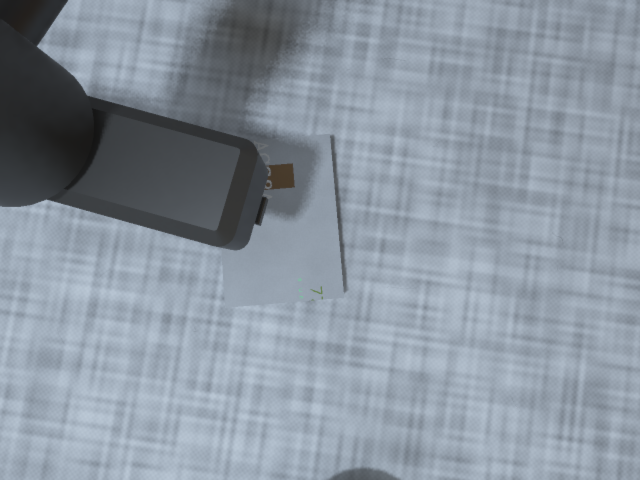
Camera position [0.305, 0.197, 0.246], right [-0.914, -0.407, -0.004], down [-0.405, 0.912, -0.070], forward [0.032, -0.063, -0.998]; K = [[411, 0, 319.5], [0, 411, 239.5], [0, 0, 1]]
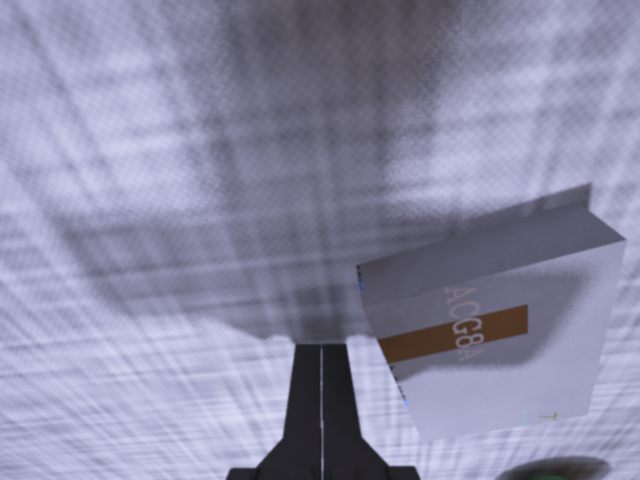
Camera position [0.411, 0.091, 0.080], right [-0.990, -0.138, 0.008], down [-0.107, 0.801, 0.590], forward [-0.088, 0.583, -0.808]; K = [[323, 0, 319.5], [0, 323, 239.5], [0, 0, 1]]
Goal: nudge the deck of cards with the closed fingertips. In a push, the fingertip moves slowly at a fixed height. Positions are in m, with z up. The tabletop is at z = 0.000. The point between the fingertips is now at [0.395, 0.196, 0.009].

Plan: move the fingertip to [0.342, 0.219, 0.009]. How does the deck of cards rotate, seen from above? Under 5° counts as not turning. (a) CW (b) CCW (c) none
b

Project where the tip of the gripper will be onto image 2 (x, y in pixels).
[436, 398]

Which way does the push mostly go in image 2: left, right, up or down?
right

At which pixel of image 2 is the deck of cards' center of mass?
[483, 347]

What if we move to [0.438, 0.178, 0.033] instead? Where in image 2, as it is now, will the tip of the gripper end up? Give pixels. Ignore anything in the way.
[174, 388]

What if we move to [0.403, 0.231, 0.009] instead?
[292, 404]
